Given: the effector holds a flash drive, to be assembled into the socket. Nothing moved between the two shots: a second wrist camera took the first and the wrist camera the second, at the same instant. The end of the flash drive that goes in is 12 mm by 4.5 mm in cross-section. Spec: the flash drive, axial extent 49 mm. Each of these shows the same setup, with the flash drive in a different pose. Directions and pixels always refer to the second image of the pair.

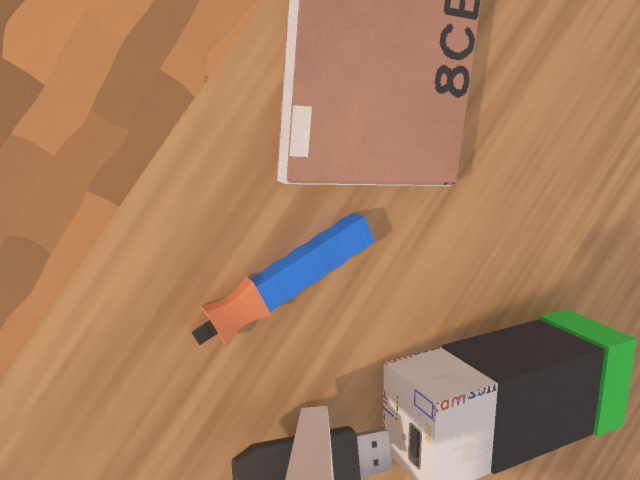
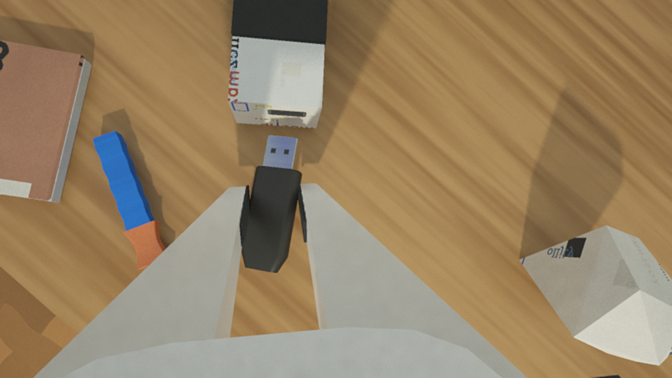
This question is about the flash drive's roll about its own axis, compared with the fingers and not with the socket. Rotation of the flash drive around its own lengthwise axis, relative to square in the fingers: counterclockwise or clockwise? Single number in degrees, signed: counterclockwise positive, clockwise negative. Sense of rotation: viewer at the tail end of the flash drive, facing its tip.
23.0
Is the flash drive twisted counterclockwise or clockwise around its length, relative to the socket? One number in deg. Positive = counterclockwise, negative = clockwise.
23.0
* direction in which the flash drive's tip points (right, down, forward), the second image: [0.16, -0.98, 0.13]

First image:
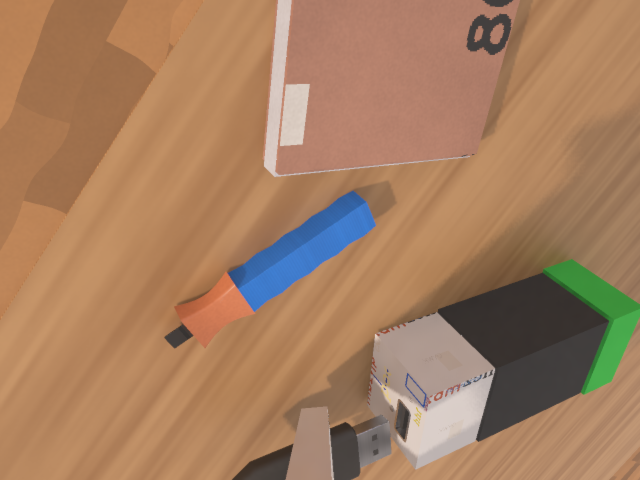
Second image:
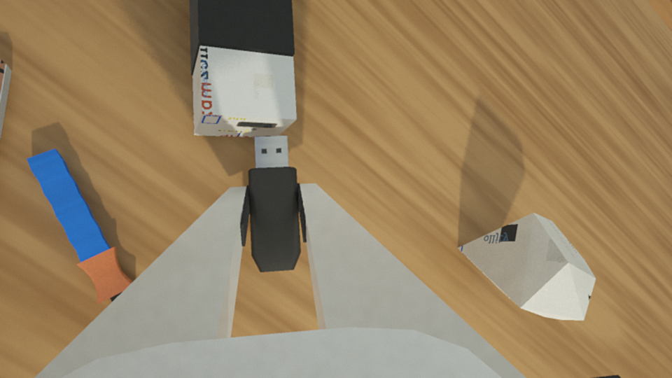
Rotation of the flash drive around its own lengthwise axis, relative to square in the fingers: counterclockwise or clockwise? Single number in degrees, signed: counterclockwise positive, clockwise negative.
0.0
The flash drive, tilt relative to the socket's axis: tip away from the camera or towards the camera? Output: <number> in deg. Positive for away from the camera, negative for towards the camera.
0.0
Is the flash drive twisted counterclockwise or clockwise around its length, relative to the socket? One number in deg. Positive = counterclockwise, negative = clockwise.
16.6
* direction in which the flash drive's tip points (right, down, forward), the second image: [-0.06, -0.99, 0.12]
